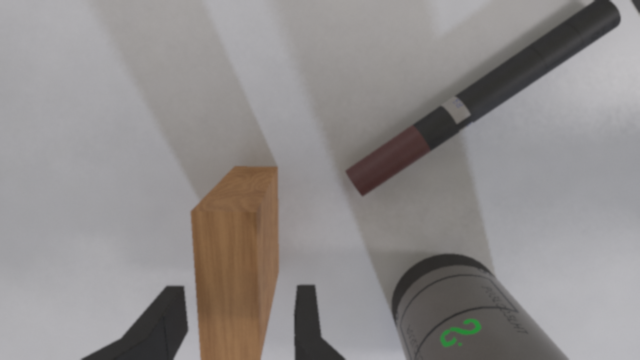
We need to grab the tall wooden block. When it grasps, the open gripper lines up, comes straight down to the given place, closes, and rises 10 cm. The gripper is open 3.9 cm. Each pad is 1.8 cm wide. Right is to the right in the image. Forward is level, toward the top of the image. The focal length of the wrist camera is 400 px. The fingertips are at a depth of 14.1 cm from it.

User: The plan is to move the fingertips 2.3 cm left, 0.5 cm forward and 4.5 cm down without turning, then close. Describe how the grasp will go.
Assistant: A finger hits the tall wooden block on the way in.

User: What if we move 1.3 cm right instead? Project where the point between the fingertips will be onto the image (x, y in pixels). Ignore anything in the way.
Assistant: [278, 307]

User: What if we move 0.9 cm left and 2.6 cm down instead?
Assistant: [232, 273]

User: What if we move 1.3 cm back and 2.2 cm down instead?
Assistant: [253, 306]

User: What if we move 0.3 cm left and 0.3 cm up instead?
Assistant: [230, 312]
